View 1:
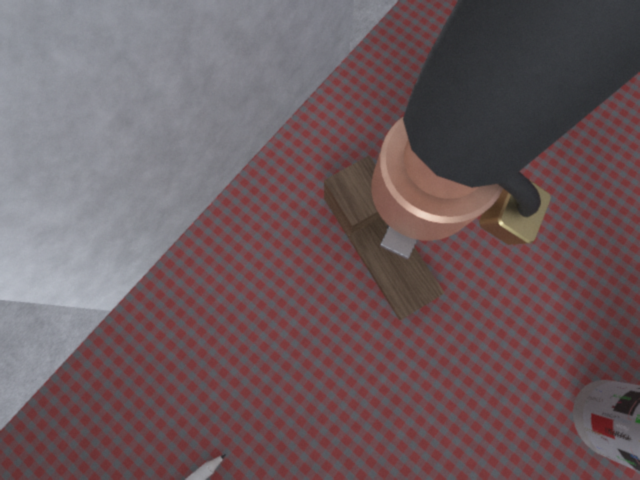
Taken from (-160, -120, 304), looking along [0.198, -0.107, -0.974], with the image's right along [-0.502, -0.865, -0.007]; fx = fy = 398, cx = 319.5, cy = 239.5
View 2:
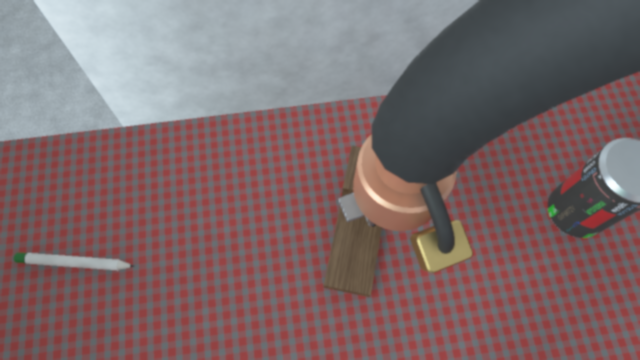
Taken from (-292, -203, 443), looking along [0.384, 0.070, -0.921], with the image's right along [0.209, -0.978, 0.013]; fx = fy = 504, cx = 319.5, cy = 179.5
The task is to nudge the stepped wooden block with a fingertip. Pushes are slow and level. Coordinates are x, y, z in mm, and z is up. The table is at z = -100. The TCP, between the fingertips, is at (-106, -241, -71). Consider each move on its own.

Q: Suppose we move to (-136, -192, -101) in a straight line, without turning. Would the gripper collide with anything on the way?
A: Yes

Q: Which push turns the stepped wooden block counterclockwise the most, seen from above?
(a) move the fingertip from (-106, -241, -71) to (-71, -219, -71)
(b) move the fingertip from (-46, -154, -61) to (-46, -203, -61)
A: (a)

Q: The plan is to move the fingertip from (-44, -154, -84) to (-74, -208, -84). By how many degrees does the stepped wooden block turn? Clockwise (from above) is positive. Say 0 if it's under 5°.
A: 28

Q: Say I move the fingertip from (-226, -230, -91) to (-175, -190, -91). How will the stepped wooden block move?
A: It slides, and turns clockwise by about 10° (seen from above).

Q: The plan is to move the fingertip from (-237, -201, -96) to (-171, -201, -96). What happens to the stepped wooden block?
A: It slides along with almost no turn.

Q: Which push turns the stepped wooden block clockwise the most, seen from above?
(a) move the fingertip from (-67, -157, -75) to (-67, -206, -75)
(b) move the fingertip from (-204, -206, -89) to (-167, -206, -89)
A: (a)
